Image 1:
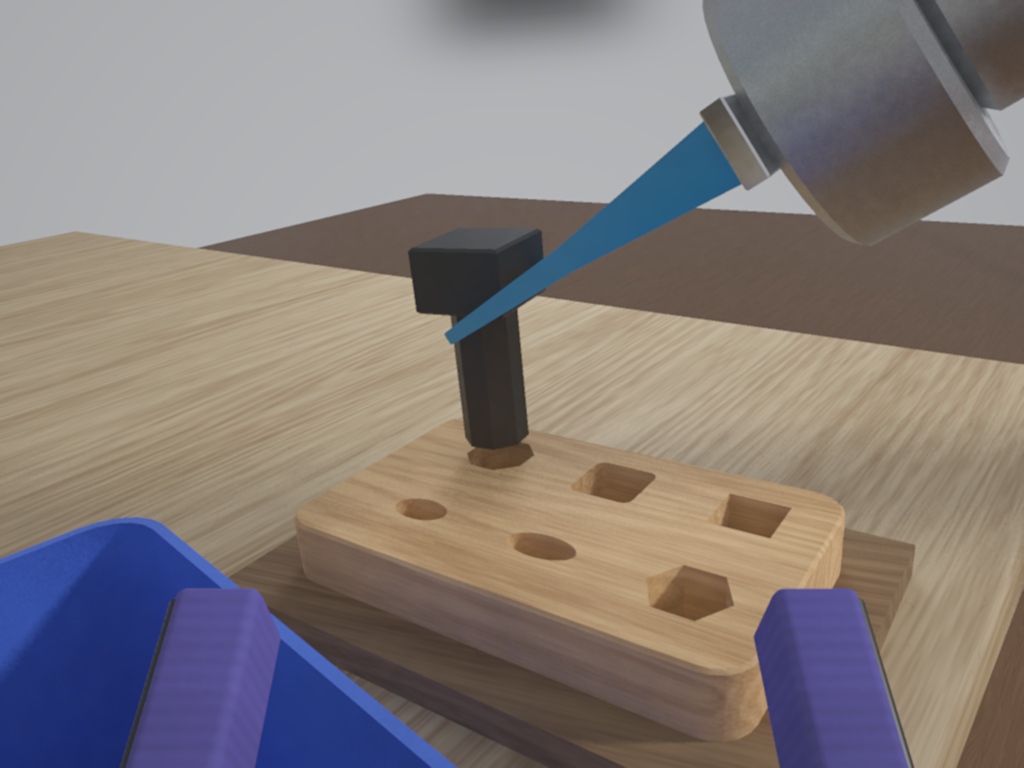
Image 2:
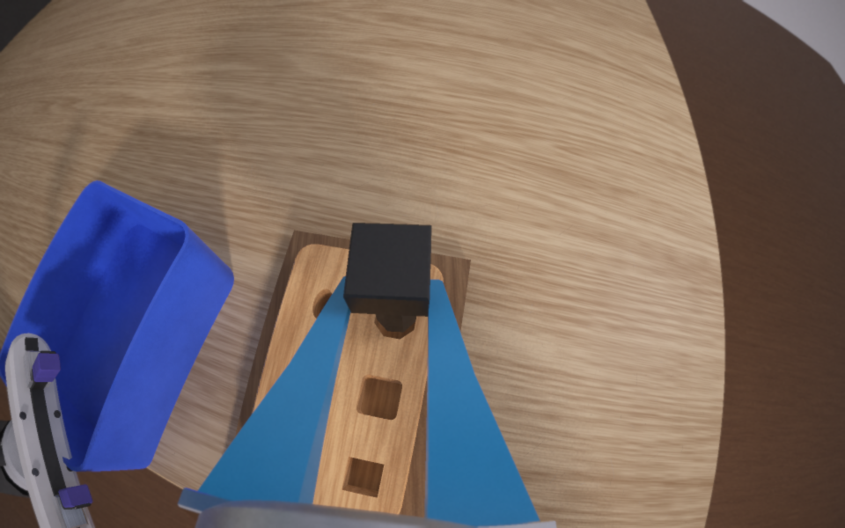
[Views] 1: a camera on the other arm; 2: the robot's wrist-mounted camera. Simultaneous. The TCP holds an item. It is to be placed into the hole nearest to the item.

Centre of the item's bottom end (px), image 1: (497, 435)
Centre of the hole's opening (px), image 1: (500, 454)
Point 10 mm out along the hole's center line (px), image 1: (498, 428)
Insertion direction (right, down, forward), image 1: [0.07, 0.93, 0.37]
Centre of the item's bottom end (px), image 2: (396, 313)
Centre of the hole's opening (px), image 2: (395, 318)
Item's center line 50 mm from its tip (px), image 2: (391, 279)
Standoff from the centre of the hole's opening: 7 mm
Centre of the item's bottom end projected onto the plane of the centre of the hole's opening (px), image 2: (397, 316)
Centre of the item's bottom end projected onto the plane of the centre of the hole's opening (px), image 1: (498, 452)
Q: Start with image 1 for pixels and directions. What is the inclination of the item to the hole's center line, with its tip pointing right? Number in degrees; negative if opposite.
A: 1
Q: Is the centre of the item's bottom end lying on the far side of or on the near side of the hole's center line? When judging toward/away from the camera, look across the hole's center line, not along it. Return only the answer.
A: Far side
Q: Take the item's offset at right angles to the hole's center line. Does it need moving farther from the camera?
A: No.
